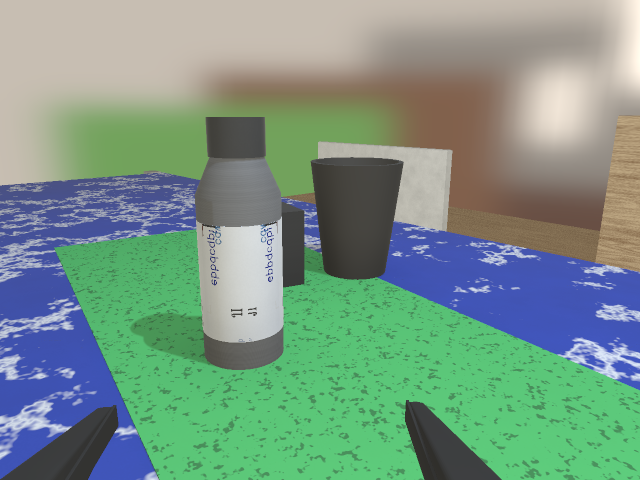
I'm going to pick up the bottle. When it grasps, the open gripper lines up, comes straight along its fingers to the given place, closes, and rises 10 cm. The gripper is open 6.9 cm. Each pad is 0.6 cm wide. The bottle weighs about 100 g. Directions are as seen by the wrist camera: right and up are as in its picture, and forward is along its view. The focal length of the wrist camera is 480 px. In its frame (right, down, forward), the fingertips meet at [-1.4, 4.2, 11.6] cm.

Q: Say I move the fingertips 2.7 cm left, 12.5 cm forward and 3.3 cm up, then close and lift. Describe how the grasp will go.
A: It's held firmly, and lifts cleanly.

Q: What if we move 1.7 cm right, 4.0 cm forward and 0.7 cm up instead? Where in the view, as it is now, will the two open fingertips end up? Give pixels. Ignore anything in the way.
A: [221, 348] and [434, 345]
